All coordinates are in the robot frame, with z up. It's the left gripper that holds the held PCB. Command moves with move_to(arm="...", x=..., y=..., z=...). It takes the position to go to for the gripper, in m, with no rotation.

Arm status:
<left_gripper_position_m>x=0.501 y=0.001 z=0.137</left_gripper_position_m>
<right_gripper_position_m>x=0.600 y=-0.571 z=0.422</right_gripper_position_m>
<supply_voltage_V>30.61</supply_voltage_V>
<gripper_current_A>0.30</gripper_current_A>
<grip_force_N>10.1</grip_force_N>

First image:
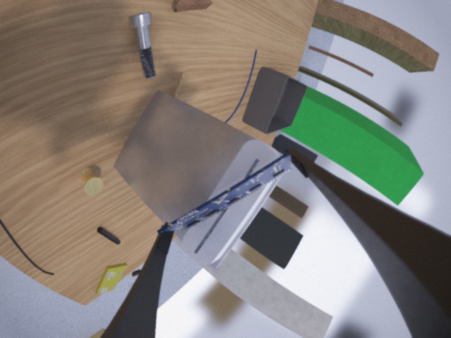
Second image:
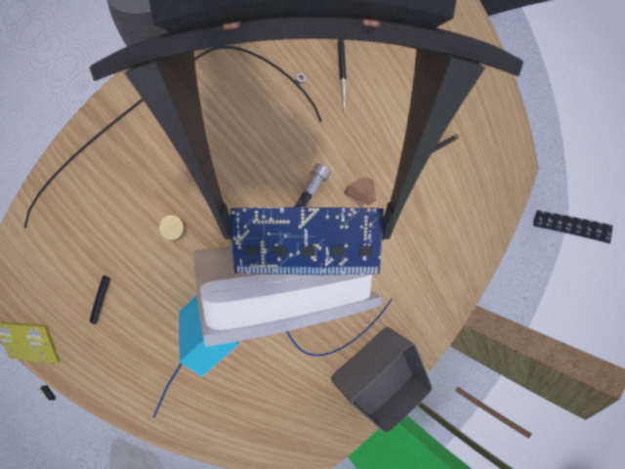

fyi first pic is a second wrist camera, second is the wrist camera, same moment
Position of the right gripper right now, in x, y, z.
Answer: x=0.600 y=-0.571 z=0.422

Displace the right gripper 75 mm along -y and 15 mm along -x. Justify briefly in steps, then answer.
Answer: Now at x=0.600 y=-0.571 z=0.422
Move by x=-0.015 y=-0.075 z=0.000
x: 0.600 - 0.015 = 0.585
y: -0.571 - 0.075 = -0.646
z: 0.422 + 0.000 = 0.422
Final answer: move_to(arm="right", x=0.585, y=-0.646, z=0.422)

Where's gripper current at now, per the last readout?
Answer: 0.30 A
